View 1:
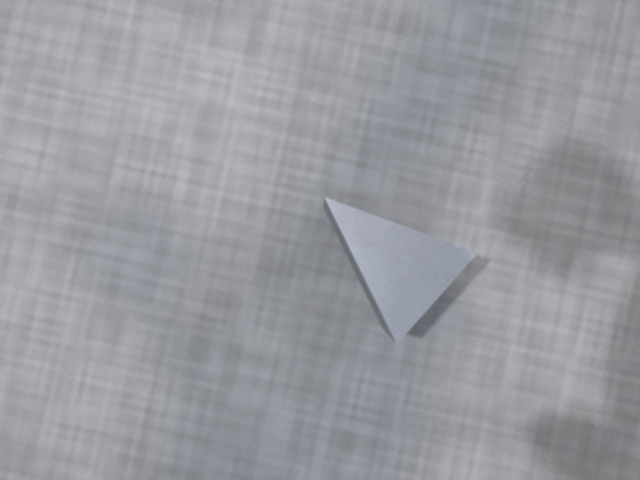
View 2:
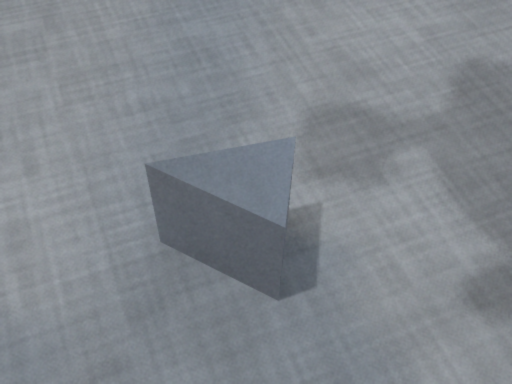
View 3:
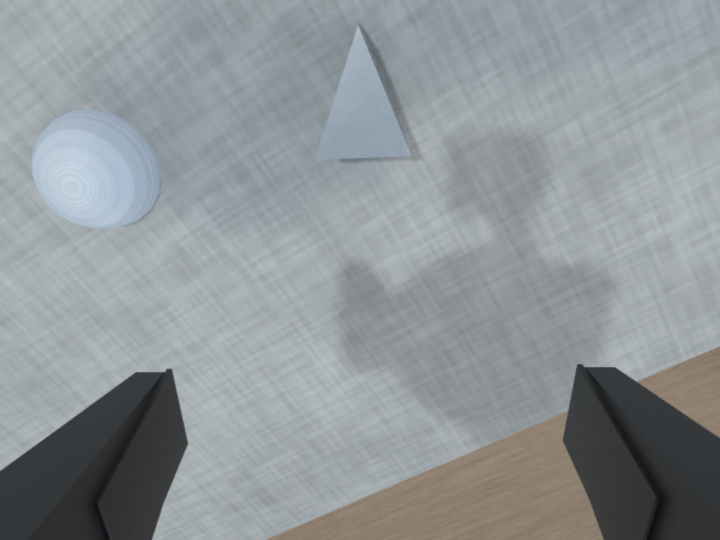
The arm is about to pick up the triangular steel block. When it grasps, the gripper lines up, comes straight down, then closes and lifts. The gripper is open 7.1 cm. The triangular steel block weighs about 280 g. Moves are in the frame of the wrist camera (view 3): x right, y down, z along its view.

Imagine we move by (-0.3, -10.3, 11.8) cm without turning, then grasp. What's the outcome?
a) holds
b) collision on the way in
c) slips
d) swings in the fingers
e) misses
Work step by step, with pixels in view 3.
Open fingertips: (270, 76) and (446, 72)
Their height above the table: 1.6 cm
Way in: clear.
The fingers overlap it by 2.8 cm from their tips.
Width at the pads: 2.3 cm
Once gripped, the pads press on it about 20° from head-on.
Weight: about 280 g
Center of mass: (362, 107), 1.1 cm horizontally from the middle of where it's gripped
The pads can hold that.
Answer: a

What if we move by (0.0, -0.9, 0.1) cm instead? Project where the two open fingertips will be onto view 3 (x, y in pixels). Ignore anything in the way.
(183, 359) and (566, 354)

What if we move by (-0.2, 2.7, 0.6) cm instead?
(181, 535) and (547, 534)
